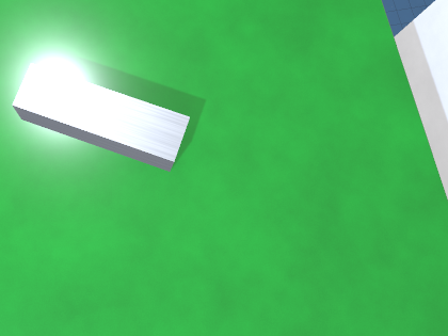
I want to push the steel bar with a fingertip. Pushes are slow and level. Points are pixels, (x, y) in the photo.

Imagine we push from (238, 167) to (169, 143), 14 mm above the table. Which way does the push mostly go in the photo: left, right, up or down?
left

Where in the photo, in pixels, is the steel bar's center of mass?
(101, 118)

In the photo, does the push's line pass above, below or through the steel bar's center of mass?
Through it

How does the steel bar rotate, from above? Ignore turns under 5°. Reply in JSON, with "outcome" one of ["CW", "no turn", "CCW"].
{"outcome": "no turn"}
